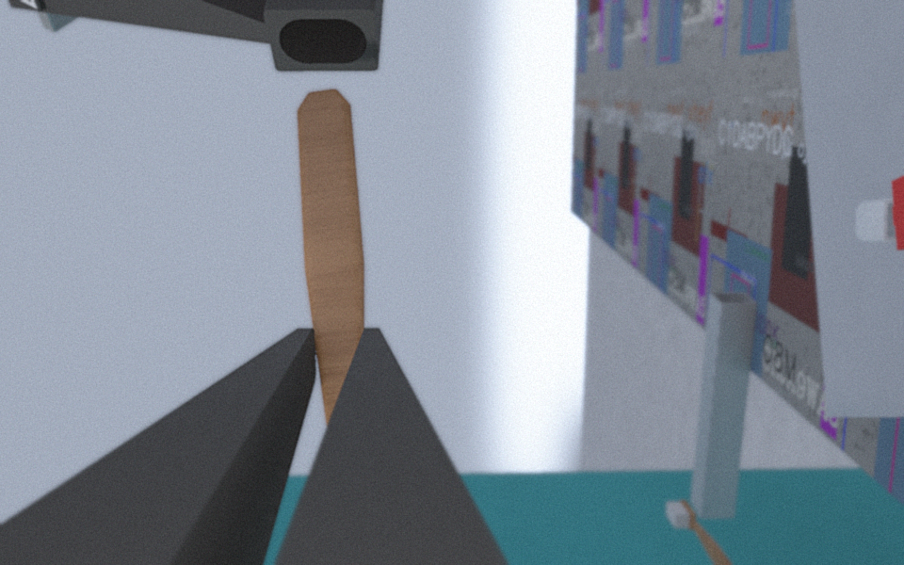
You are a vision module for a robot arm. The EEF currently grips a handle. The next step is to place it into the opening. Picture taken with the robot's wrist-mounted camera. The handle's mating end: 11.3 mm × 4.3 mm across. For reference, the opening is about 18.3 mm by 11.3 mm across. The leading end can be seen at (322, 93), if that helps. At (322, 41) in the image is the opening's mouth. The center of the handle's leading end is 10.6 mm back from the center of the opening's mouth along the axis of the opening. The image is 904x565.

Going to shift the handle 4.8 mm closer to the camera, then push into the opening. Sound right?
Not yet. Swing the handle's back end 9° left and 10° closer to the camera, pivoting on its leading end. Turn it 5° clockwise, as seen from its back end. Then make that move, and slide it straight in.

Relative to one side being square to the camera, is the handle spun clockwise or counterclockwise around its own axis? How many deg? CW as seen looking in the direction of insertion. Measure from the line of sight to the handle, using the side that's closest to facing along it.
counterclockwise, 9°
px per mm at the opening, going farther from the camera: 3.9
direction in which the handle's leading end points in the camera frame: [-0.12, -0.89, 0.44]
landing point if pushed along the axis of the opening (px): (327, 61)
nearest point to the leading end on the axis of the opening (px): (318, 74)
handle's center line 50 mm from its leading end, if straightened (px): (297, 285)
